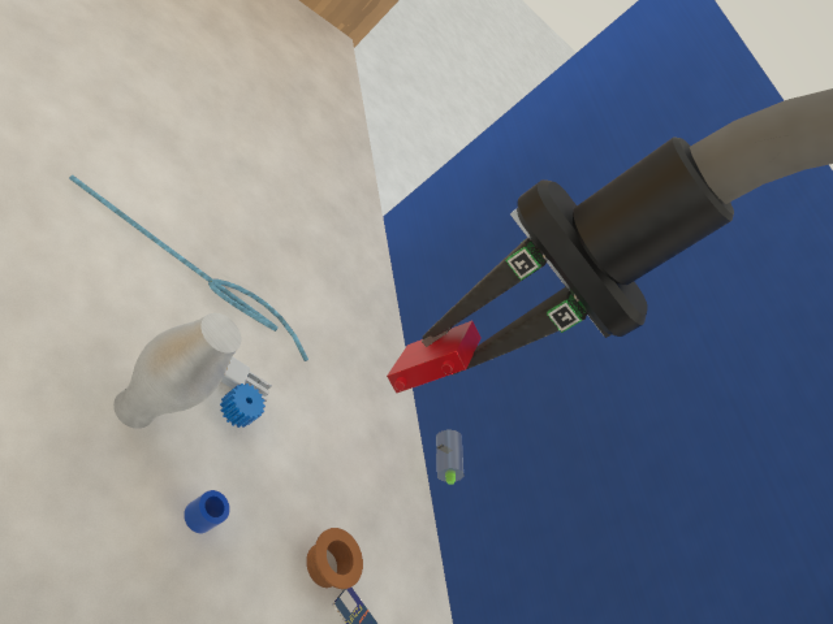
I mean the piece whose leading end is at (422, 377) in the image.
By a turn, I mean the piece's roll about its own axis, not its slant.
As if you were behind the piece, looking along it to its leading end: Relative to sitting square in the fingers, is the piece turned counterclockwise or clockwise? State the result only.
counterclockwise

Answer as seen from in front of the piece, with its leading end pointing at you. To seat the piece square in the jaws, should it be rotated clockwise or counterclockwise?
counterclockwise

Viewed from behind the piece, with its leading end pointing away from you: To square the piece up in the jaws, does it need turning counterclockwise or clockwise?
clockwise

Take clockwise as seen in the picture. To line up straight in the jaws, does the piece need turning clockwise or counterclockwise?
counterclockwise
